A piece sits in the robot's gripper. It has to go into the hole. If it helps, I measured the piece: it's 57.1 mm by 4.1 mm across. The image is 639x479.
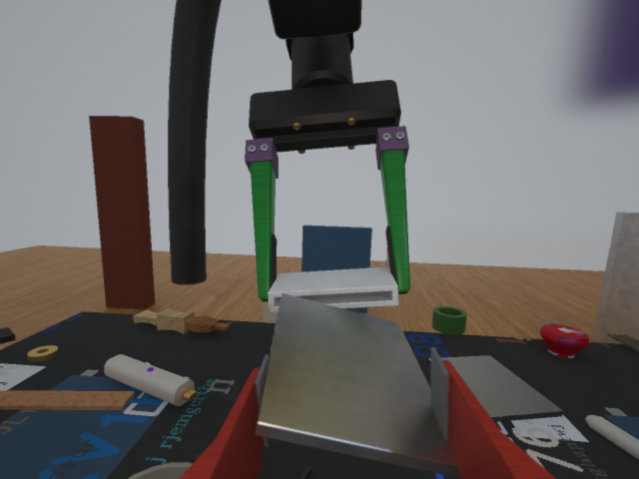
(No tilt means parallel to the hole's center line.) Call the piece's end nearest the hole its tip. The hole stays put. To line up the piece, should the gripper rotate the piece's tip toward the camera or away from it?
Rotate the tip 5° away from the camera.
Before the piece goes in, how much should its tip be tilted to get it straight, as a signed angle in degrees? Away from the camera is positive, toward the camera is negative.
+5°
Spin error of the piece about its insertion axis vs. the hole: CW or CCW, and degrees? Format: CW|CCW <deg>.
CW 21
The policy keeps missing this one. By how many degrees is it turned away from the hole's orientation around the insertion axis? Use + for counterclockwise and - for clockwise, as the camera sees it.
-21°
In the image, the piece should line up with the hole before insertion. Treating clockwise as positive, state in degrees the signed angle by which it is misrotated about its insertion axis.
+21°
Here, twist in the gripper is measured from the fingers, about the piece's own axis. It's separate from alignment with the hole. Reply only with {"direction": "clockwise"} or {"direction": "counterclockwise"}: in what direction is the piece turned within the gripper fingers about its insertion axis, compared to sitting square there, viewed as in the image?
{"direction": "clockwise"}
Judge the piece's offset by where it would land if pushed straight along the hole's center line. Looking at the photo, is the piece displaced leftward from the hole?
No
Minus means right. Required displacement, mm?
3.7 mm
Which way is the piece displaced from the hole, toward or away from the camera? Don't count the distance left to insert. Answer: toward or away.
away
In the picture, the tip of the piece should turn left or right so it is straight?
right
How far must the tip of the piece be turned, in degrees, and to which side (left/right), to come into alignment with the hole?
4 degrees, right
